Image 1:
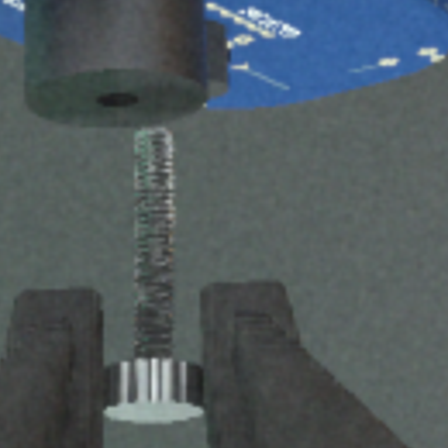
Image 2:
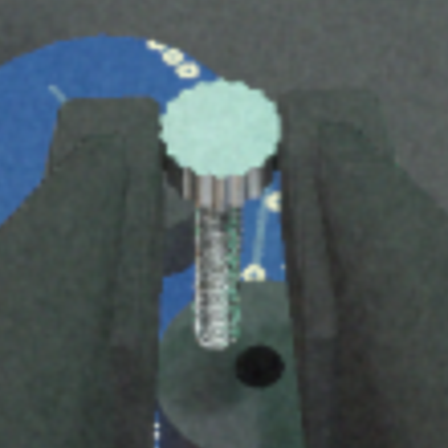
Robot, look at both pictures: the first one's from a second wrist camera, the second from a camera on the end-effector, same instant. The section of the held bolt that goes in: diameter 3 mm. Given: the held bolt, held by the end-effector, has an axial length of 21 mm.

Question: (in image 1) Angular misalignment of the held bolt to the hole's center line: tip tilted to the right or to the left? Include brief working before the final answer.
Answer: Tip at (154, 132)
20 mm back along its center line: (153, 401)
If it were straight, that would be at (162, 403)
The difference has a component of 9.4 px to the left
At about 14.22 px/mm, that's 9.4 / 14.22 = 0.7 mm
Its tail end leans asin(0.7 / 20) = 2° that way, so its tip points to the right
Answer: right

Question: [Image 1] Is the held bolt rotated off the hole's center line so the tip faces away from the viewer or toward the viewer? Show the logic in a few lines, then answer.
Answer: Tip at (154, 132)
20 mm back along its center line: (153, 401)
If it were straight, that would be at (162, 403)
The difference has a component of 2.5 px toward the viewer
At about 2.1 px/mm, that's 2.5 / 2.1 = 1.2 mm
Its tail end leans asin(1.2 / 20) = 3° that way, so its tip points away from the viewer
Answer: away

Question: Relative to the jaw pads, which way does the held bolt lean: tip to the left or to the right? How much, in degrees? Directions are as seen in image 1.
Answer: 2° right

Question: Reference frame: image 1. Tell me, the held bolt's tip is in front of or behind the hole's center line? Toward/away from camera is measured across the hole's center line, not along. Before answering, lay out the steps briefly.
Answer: Image 1: tip at (154, 132), hole at (117, 100)
Image 2: tip at (216, 330), hole at (259, 366)
Let g be the gap along the axis, d the offset away from image 1's camera, and s the offset to the right in image 1
s ≈ 2.8 mm
In image 1 it looks 2.5 mm out along the axis: 0.95 g + 0.32 d = 2.5
In image 2 it looks 2.3 mm out along the axis: 0.58 g + 0.81 d - 0.02 s = 2.3
Solving: g = 2.2 mm, d = 1.3 mm
Answer: behind
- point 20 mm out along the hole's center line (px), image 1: (122, 370)
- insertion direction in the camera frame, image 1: [-0.05, -0.92, 0.40]
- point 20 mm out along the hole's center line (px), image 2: (256, 161)
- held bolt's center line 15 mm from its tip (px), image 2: (219, 188)
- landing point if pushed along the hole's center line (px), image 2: (216, 351)
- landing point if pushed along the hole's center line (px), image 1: (153, 104)

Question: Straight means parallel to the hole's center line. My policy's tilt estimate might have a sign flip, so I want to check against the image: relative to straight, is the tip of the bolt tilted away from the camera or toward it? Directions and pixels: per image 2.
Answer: The tip is tilted away from the camera.
